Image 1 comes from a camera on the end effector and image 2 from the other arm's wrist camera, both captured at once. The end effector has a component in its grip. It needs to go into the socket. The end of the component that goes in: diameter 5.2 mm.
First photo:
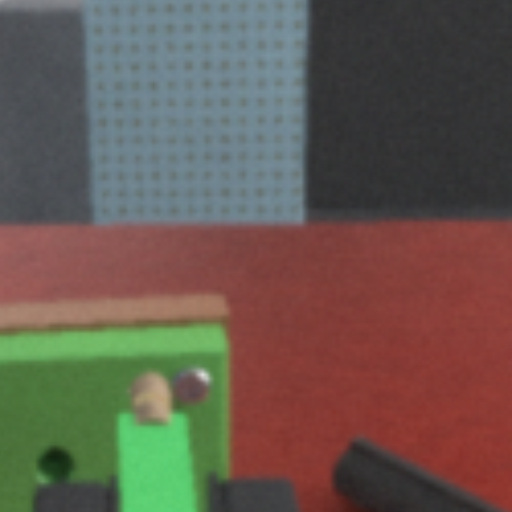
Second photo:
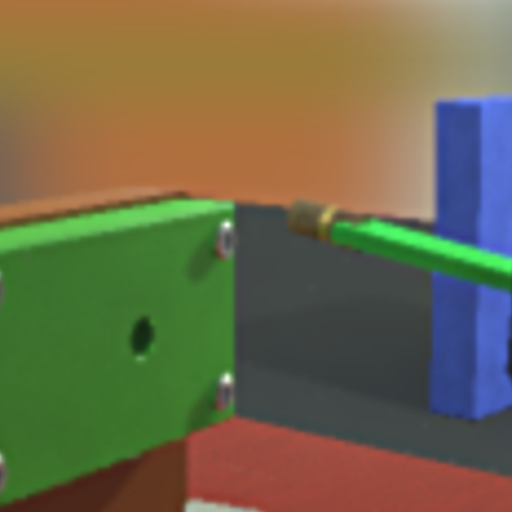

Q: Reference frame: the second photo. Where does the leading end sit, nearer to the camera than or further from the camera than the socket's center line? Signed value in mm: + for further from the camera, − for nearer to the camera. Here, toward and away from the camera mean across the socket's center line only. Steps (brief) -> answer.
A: The second photo: leading end at (296, 215), socket at (142, 337)
The first photo: leading end at (149, 389), socket at (55, 466)
Let g be the gap along the axis, d the offset away from the second photo's camera, and s the offset downward in the second photo
s ≈ -20.3 mm
In the second photo it looks 20.0 mm out along the axis: 0.82 g + 0.57 d + 0.03 s = 20.0
In the first photo it looks 12.4 mm across the axis (right is positive): 0.99 d - 0.12 s = 12.4
Solving: g = 18.1 mm, d = 10.1 mm
=> 10.1

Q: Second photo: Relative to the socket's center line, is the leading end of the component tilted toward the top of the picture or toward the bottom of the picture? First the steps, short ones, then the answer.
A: Leading end at (296, 215)
30 mm back along its center line: (477, 266)
If it were straight, that would be at (482, 228)
The difference has a component of 38.2 px toward the bottom of the picture
At about 7.31 px/mm, that's 38.2 / 7.31 = 5.2 mm
Its tail end leans asin(5.2 / 30) = 10° that way, so its leading end points toward the top of the picture
=> up
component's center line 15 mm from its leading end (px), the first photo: (153, 449)
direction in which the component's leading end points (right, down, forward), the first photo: [-0.02, -0.61, 0.79]
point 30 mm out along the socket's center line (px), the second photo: (318, 361)
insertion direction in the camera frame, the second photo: [-0.75, -0.02, 0.66]
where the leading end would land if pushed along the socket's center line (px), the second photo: (194, 207)
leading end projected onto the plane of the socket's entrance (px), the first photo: (143, 347)

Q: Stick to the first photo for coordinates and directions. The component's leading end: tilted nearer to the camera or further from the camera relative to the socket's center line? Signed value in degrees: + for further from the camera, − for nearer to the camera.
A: -10

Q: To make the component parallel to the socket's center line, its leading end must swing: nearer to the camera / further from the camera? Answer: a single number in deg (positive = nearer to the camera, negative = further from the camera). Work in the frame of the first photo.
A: -10
